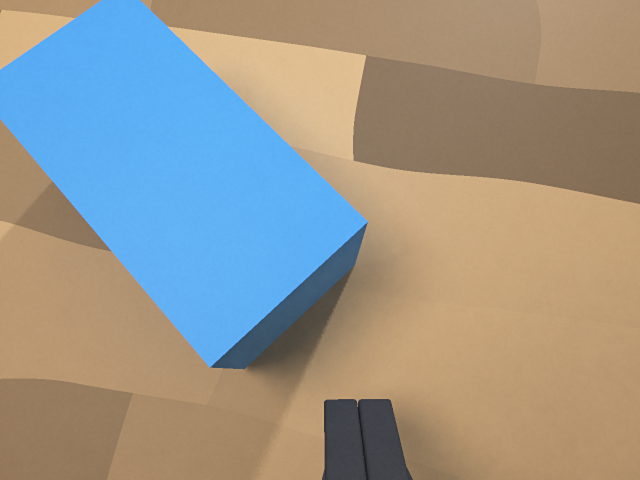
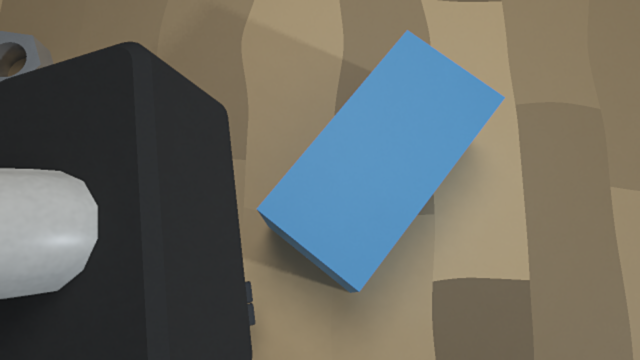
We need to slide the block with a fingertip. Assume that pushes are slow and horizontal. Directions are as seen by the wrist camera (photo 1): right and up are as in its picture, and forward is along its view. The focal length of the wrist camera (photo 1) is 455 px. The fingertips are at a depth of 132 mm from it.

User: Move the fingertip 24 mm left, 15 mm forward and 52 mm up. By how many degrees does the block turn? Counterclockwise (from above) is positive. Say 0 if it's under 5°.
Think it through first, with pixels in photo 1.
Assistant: The push goes from [357, 409] to [279, 230].
In photo 1, it goes mostly up.
The center of mass is at [187, 187].
The push's line passes right of the center of mass.
Pushing up, right of the center of mass, turns it counterclockwise.
Answer: 8

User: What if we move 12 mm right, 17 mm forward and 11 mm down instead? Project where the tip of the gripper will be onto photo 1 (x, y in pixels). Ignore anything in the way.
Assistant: [391, 422]
